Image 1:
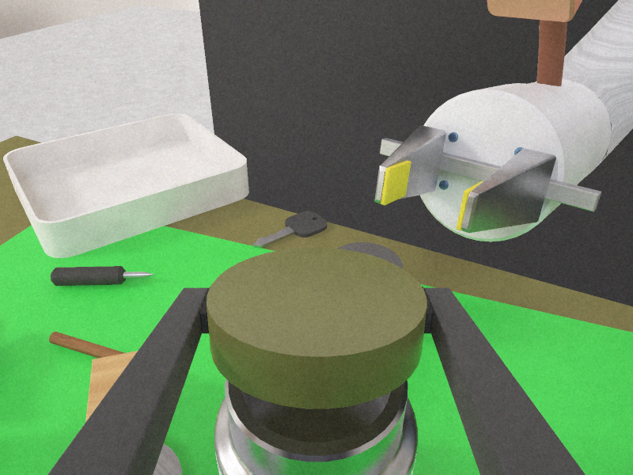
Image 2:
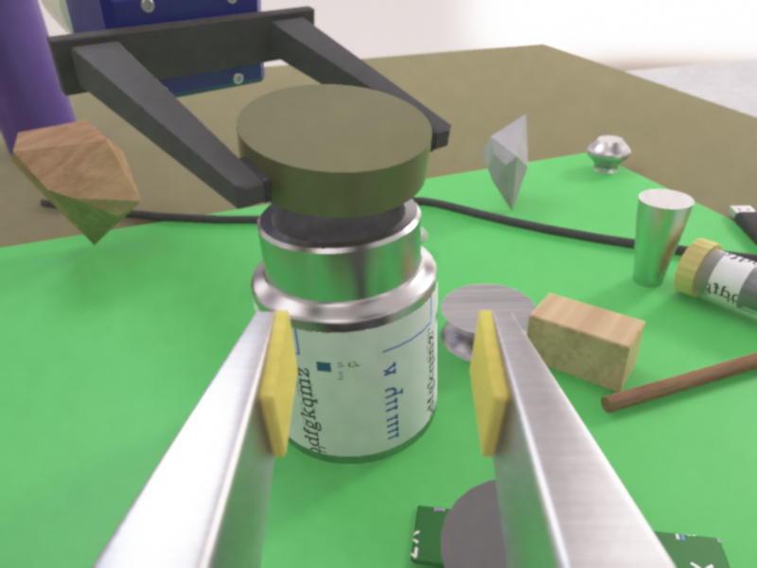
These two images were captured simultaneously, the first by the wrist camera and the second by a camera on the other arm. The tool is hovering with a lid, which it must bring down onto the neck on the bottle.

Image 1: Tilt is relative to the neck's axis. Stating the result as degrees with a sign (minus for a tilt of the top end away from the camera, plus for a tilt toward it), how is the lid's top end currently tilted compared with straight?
-12°
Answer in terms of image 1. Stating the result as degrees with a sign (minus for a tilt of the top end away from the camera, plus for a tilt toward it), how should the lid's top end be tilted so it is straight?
+12°
